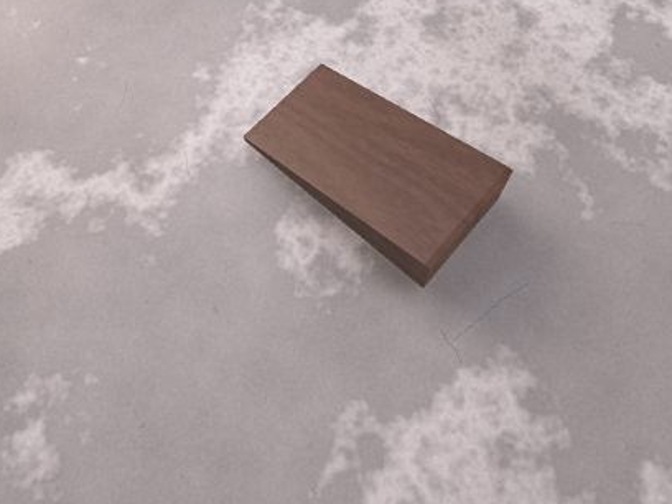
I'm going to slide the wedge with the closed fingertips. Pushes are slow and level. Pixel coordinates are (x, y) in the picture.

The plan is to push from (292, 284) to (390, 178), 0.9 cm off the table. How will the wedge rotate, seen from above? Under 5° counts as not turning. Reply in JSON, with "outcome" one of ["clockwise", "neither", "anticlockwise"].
{"outcome": "neither"}
